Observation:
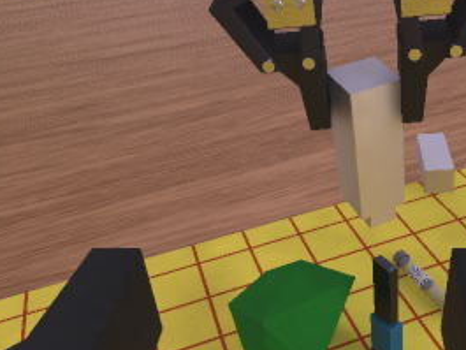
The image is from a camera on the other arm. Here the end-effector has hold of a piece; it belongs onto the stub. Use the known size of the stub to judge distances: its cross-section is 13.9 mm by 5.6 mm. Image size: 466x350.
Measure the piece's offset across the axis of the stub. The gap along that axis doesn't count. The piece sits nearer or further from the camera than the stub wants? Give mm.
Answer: Further, 3.0 mm.
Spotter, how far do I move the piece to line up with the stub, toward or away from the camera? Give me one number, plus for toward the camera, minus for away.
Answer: +3.0 mm
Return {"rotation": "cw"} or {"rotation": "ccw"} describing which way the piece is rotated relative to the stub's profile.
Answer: {"rotation": "cw"}
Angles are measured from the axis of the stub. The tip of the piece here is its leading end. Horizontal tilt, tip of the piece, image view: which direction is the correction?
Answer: Left
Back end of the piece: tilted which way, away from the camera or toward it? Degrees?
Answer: Toward the camera, 5°
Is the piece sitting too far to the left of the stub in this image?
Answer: Yes
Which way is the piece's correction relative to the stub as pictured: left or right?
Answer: Right
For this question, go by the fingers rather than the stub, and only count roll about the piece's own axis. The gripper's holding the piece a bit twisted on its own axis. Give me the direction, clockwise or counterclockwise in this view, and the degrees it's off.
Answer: Counterclockwise, 25°
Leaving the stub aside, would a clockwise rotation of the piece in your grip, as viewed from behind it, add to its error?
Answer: No
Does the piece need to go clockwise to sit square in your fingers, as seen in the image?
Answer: Yes
